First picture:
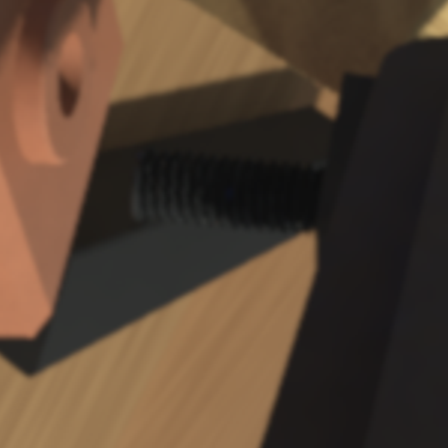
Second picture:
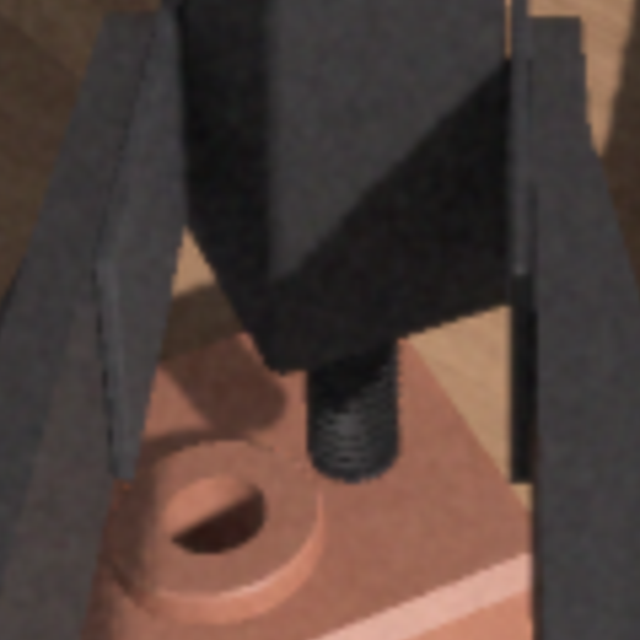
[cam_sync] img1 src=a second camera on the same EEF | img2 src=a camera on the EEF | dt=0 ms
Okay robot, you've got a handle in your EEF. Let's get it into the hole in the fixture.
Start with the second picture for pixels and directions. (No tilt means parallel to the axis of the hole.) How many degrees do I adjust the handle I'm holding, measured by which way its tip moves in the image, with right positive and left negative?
3°

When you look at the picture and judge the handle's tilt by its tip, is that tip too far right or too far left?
The tip is too far left.

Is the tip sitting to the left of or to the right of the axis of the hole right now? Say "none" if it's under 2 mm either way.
right
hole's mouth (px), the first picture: (70, 75)
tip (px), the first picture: (139, 183)
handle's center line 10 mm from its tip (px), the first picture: (233, 192)
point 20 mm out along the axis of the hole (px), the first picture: (263, 84)
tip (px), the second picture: (353, 451)
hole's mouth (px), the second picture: (215, 514)
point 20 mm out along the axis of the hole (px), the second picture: (190, 333)
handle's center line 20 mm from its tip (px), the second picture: (348, 263)
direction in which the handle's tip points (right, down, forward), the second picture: [-0.01, 0.88, 0.47]
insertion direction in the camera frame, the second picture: [0.04, 0.88, 0.47]
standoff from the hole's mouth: 6.7 mm
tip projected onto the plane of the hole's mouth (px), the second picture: (359, 510)
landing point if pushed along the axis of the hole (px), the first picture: (76, 180)
